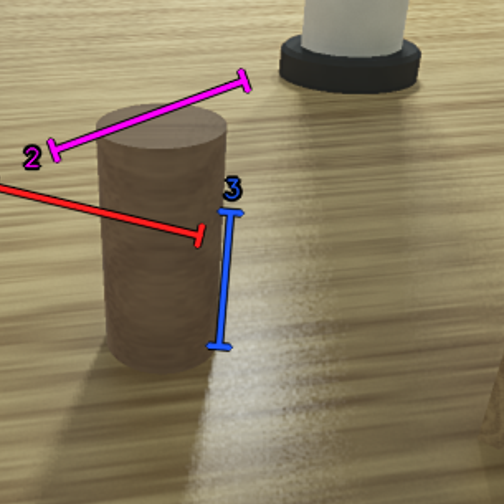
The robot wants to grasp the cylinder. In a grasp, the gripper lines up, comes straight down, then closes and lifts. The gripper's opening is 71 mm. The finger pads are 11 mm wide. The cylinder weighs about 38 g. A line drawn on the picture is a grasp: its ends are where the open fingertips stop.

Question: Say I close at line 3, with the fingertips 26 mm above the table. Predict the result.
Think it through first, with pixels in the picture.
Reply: Open fingertips: (219, 346) and (230, 212)
Way in: clear.
The fingers overlap it by 43 mm from their tips.
They meet a corner or a slope.
That's too steep for friction to hold.
Answer: It slips out as the fingers close.
